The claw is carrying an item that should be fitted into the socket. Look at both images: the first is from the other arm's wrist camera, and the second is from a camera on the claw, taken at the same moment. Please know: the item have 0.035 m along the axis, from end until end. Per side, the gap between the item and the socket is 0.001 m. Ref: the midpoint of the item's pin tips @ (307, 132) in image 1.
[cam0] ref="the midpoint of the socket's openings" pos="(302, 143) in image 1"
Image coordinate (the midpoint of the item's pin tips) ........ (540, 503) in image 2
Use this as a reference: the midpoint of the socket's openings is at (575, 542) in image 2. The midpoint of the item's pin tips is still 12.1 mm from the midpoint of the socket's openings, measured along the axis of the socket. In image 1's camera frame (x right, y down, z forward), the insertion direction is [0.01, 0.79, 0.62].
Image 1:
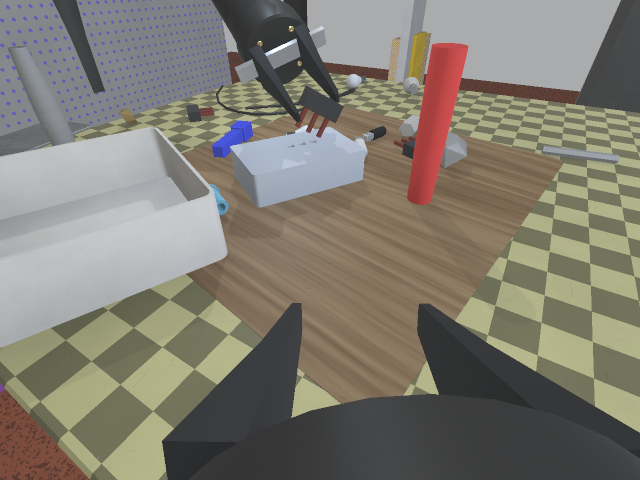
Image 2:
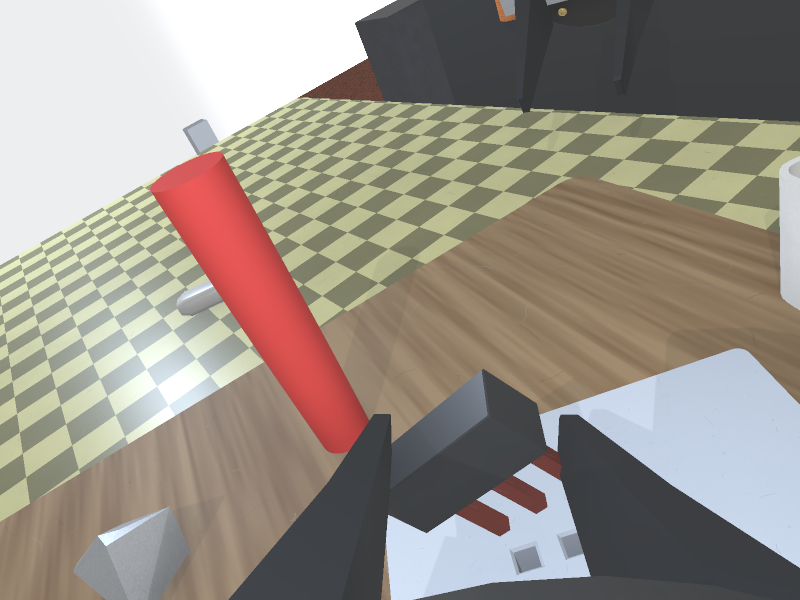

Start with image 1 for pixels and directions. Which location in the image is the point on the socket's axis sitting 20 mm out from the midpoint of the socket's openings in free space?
(301, 123)
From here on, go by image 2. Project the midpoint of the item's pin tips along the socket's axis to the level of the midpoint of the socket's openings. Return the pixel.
(551, 533)
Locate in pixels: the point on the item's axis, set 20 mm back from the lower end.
(478, 468)
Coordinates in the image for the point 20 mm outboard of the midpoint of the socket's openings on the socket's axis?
(557, 491)
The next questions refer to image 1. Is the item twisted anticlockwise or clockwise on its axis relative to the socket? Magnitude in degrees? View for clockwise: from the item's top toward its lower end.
8° clockwise
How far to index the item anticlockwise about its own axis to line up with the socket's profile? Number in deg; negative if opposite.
8
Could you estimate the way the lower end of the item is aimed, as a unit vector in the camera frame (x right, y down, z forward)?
[-0.46, 0.80, 0.37]
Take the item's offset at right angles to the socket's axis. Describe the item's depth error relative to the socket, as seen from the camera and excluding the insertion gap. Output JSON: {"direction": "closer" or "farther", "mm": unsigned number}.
{"direction": "closer", "mm": 1.9}
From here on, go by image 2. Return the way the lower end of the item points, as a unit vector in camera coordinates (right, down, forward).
[0.78, 0.51, 0.37]
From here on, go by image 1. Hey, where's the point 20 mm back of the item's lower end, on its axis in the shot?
(317, 112)
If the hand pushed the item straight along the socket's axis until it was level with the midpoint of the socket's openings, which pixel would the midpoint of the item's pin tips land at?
(308, 144)
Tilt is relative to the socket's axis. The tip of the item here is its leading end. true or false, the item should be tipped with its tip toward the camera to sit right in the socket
false
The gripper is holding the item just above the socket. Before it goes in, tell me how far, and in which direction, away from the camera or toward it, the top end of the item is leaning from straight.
12 degrees, away from the camera
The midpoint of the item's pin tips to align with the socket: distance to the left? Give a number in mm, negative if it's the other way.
5.8
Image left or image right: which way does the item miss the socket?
Image right
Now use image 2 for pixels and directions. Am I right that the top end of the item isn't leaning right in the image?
Yes
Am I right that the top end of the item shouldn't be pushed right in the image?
No
